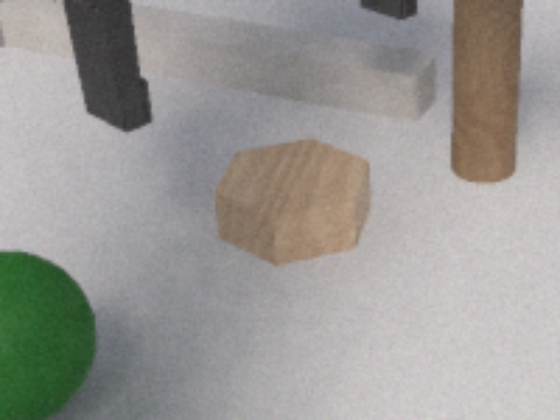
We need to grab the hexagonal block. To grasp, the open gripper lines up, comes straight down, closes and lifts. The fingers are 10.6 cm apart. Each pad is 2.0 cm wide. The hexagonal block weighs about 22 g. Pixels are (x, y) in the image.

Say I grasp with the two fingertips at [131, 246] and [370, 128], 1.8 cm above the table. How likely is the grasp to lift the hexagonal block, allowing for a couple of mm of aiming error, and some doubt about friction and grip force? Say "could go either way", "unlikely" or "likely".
could go either way
